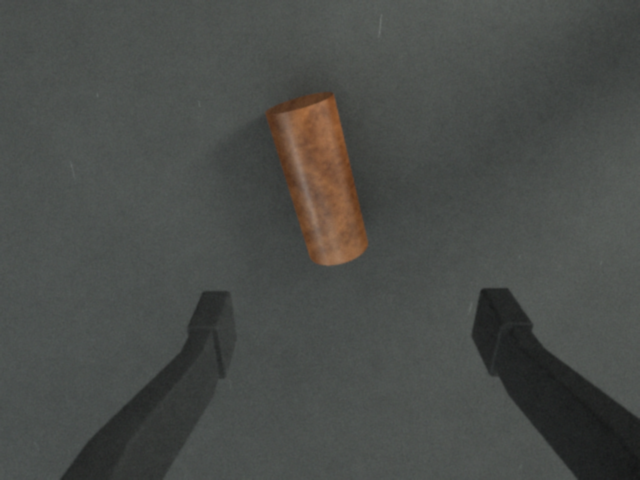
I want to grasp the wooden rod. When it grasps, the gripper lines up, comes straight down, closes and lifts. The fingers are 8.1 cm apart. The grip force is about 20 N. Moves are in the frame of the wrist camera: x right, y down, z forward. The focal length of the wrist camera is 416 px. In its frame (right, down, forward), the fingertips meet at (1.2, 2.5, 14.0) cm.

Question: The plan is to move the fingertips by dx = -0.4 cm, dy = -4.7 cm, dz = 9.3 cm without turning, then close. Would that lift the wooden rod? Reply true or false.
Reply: true
